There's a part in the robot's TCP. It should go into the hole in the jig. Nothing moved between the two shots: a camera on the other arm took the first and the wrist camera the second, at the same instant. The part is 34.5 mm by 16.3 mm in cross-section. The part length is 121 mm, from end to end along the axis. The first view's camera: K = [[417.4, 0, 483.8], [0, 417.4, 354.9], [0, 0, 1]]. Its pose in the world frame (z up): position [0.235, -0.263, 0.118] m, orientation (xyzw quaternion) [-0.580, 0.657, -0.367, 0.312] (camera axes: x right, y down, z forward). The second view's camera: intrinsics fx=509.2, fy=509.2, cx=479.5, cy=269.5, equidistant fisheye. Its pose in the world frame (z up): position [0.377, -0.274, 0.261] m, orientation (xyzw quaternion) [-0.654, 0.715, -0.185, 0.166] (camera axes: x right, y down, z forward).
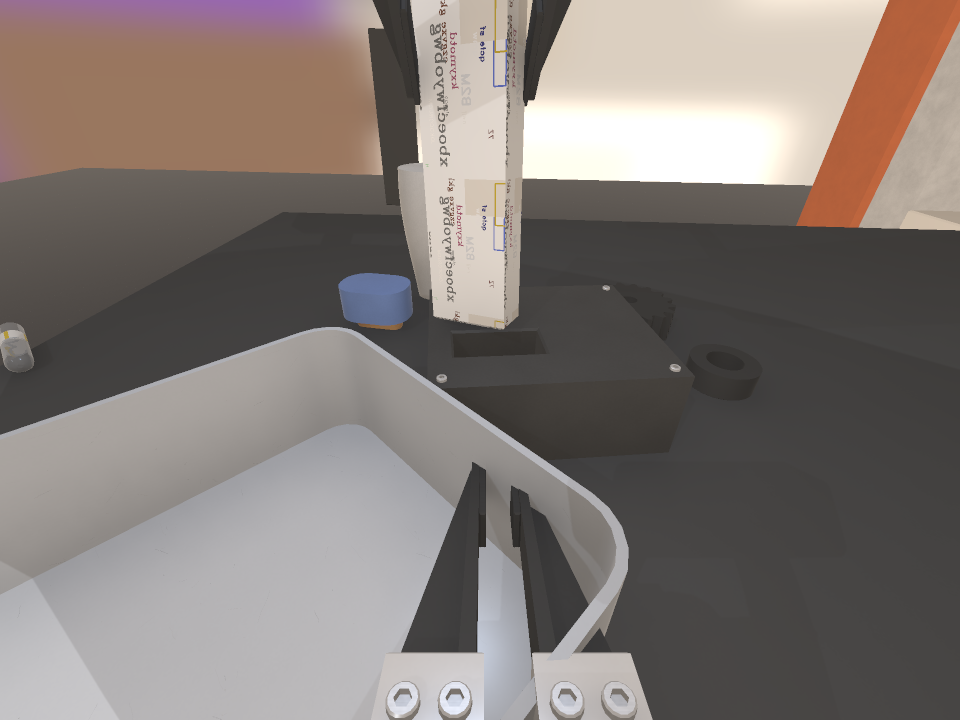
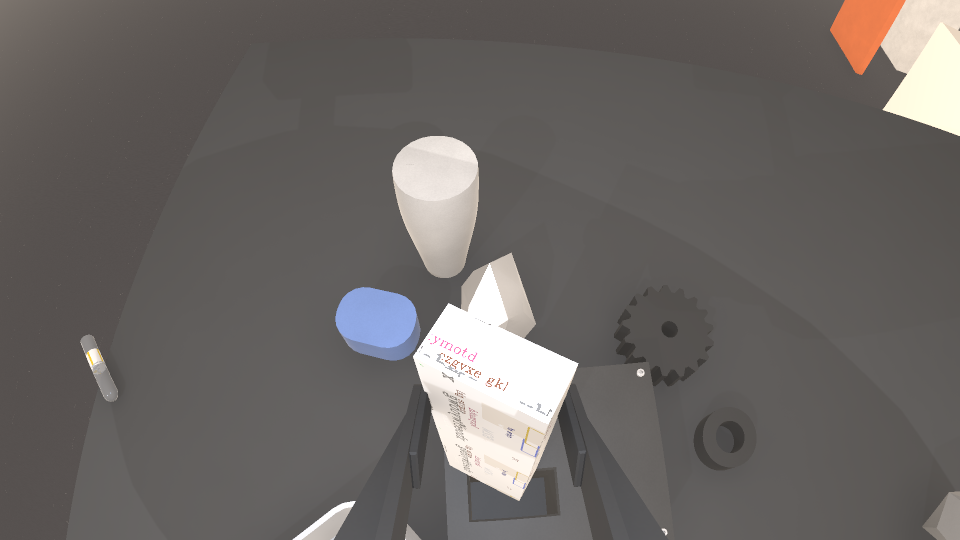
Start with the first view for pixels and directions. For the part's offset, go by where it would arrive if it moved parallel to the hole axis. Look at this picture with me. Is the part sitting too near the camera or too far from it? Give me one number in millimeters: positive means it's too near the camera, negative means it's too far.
-11.4 mm
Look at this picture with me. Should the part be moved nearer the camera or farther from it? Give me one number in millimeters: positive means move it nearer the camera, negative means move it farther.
+11.4 mm
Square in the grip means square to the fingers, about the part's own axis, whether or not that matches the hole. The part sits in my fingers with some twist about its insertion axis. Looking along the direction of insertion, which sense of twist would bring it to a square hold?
Counterclockwise
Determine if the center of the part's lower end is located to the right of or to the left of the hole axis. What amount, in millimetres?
10.0 mm left
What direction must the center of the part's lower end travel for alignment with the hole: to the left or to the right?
Right
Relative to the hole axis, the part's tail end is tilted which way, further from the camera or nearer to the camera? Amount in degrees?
5 degrees further
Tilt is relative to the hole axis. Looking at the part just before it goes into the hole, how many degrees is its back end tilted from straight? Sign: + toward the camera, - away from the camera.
-5°
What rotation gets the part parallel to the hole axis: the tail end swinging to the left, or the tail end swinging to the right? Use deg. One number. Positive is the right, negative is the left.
2
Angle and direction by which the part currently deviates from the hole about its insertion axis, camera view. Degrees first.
32° clockwise
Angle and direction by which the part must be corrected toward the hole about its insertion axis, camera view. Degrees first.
32° counterclockwise
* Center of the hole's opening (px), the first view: (498, 341)
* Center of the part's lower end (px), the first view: (476, 318)
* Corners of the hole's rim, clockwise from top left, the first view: (452, 331), (537, 328), (547, 352), (454, 356)
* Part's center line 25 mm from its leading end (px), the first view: (474, 263)
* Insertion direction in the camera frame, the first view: [-0.02, 0.84, 0.54]
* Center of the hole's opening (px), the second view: (513, 494)
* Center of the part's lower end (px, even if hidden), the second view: (492, 468)
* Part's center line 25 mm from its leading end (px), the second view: (493, 455)
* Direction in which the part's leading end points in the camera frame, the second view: [0.02, 0.56, 0.83]
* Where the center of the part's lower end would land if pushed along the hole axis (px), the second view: (492, 469)
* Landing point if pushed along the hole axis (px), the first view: (475, 328)
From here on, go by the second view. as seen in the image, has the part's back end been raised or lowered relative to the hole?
it's been raised.
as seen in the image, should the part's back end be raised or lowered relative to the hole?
it should be lowered.
